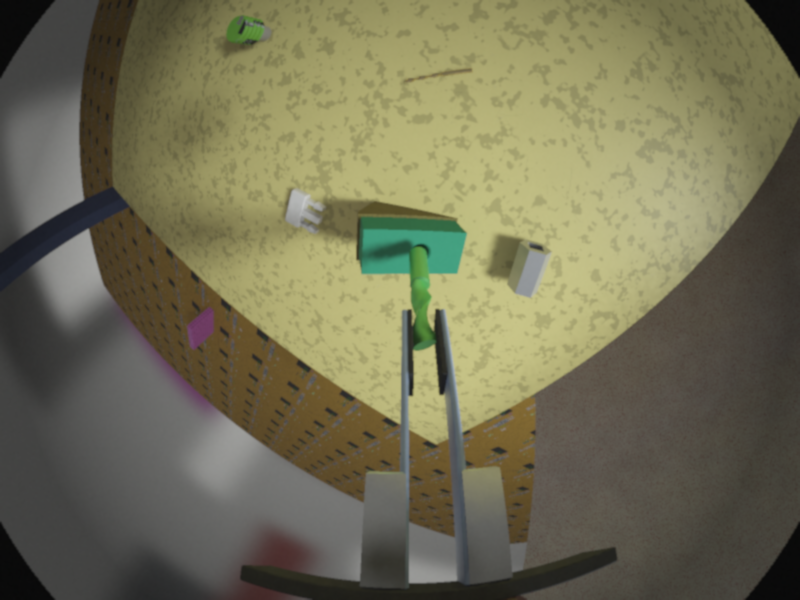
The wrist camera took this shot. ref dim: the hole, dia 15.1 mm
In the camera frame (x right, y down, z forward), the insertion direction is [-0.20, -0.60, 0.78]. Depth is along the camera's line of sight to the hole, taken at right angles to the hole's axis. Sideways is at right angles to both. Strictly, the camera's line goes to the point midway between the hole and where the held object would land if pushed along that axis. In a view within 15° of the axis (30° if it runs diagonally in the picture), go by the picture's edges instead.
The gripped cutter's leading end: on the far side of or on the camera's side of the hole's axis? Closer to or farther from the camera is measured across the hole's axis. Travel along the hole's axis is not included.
camera's side
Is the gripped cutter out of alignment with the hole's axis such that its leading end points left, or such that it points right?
right
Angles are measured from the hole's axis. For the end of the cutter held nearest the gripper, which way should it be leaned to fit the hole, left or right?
right
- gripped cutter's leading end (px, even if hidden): (417, 253)
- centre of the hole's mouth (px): (420, 253)
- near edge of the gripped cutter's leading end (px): (414, 248)
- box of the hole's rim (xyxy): [410, 244, 429, 261]
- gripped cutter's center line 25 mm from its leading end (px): (419, 273)
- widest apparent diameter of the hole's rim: 19 px
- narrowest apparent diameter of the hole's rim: 16 px
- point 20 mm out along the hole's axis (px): (427, 265)
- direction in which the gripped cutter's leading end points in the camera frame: [0.01, -0.65, 0.76]
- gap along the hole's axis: 0.0125 m
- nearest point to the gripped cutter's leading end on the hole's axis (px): (424, 260)
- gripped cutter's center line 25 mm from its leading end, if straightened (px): (427, 271)
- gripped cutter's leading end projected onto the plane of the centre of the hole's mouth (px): (413, 246)
